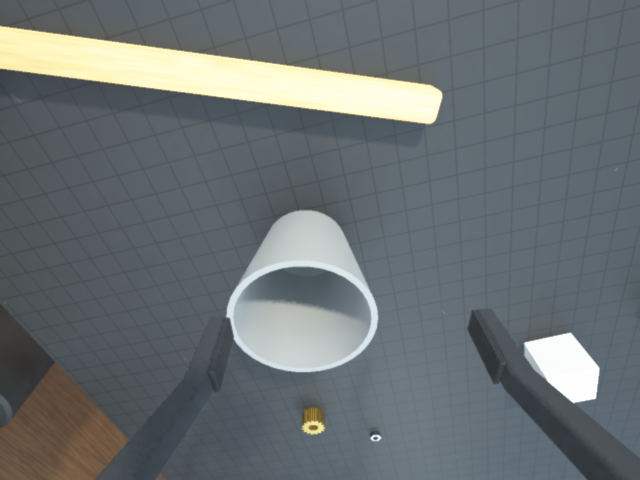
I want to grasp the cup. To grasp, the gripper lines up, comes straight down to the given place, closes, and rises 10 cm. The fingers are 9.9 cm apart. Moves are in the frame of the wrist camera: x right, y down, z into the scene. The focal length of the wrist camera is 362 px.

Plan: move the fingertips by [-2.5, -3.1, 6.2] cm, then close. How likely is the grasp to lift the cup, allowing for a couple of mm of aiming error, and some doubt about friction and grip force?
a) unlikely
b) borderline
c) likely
b

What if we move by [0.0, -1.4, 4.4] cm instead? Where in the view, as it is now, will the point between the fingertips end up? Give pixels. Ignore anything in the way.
[343, 279]

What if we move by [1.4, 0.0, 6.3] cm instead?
[364, 298]
